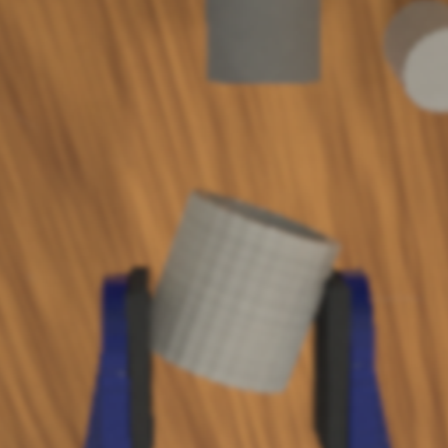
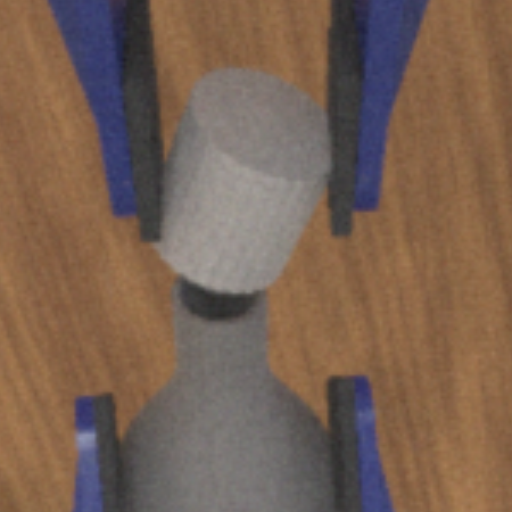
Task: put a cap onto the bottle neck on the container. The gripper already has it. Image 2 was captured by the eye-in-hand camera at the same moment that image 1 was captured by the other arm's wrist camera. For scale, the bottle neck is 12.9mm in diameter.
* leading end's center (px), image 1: [266, 217]
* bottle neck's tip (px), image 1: [263, 82]
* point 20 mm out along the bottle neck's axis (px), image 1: [263, 257]
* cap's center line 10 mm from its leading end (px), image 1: [235, 300]
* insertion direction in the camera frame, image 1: [0.00, -0.98, -0.20]
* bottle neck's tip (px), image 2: [219, 291]
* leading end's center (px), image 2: [216, 238]
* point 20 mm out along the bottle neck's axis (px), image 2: [213, 169]
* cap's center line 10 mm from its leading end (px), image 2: [244, 174]
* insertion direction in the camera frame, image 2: [0.00, 0.52, 0.85]
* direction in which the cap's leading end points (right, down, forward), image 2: [-0.35, 0.51, 0.79]
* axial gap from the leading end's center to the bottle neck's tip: 15 mm
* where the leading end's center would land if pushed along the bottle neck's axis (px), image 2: [219, 323]
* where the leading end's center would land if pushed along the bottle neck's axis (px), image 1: [266, 83]

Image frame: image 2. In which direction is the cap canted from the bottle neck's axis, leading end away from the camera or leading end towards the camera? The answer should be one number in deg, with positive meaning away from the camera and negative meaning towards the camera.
-0.3

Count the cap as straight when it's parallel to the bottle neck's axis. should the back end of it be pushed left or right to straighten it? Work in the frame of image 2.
left

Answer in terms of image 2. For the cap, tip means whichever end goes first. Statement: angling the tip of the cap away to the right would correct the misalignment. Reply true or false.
true

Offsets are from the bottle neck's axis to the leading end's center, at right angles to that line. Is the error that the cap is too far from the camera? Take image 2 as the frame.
No

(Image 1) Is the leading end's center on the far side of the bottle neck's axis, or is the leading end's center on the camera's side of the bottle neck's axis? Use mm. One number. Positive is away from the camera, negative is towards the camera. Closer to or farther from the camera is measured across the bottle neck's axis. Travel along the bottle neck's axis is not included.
-6

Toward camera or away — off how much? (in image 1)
6 mm toward the camera.
